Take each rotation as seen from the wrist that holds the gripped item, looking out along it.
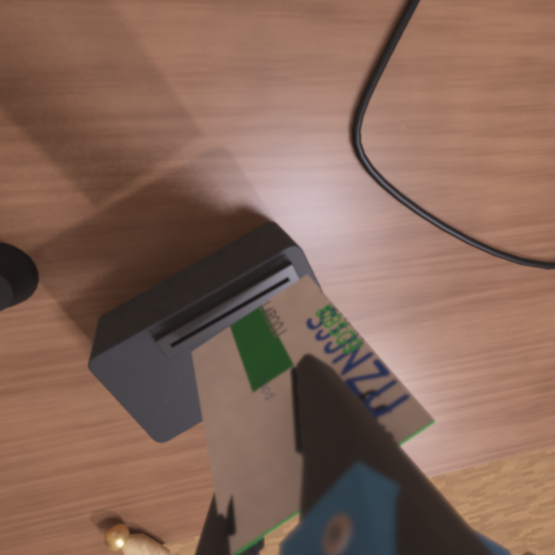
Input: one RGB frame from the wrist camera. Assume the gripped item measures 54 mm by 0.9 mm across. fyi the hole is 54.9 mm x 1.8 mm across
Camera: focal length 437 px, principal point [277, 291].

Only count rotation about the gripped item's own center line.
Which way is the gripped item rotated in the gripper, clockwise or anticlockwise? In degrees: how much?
24.4 degrees clockwise
